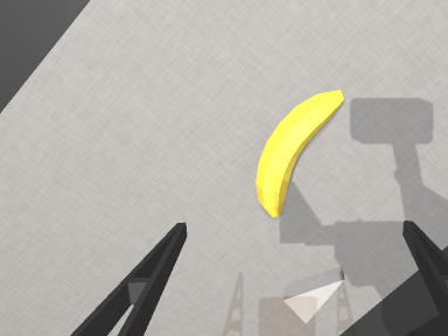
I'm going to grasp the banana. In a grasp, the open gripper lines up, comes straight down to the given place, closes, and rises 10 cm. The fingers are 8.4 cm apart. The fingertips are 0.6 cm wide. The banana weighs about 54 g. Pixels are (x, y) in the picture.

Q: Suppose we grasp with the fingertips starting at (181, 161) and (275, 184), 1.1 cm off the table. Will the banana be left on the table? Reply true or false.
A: true
